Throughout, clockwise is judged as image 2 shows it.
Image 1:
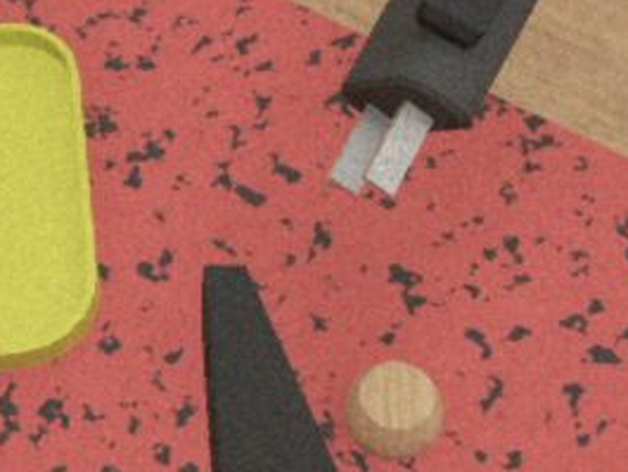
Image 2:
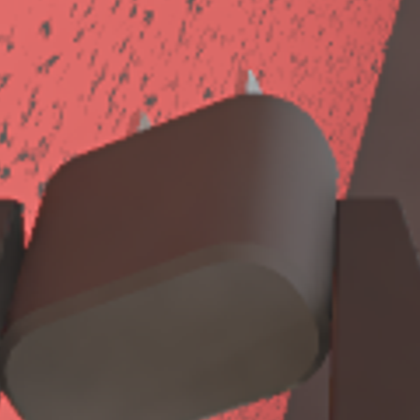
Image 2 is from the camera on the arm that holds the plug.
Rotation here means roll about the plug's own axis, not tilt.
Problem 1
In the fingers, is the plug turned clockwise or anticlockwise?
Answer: Anticlockwise
